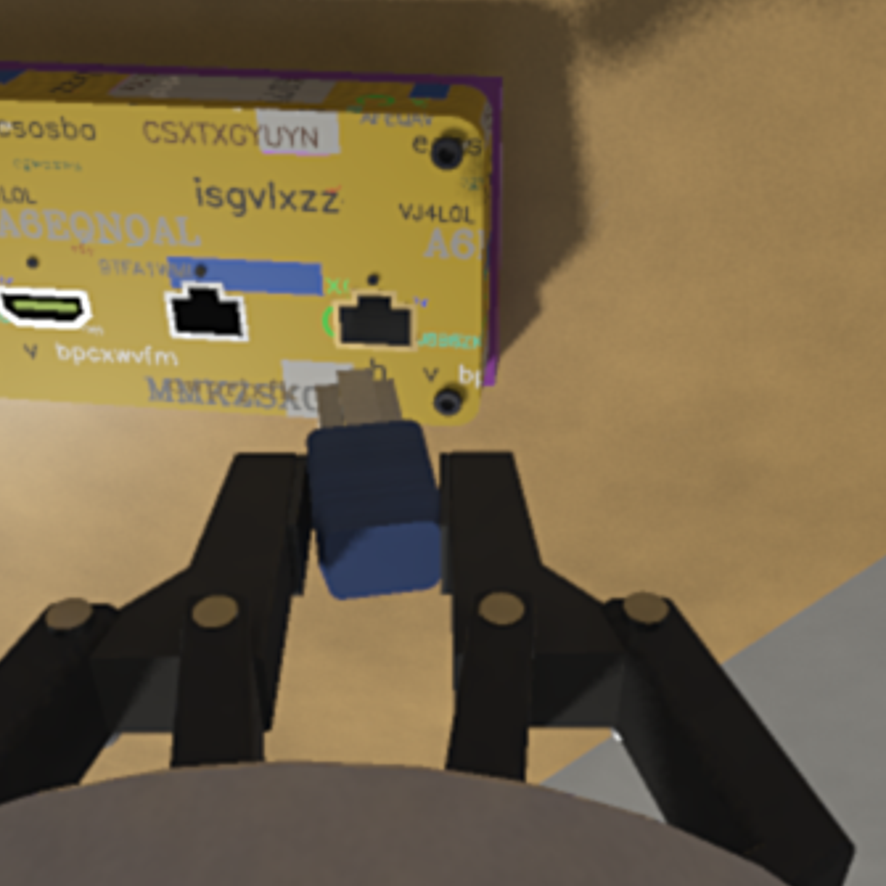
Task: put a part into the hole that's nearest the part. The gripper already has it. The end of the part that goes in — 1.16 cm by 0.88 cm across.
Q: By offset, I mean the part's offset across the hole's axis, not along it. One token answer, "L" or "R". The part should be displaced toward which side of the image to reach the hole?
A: L

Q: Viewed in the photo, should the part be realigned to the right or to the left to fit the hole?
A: Left

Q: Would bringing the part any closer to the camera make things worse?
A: Yes

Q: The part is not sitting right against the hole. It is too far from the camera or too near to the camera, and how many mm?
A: Too near to the camera, by 1.3 mm.

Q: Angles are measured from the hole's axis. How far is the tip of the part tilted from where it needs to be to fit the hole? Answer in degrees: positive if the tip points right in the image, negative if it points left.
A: -16°
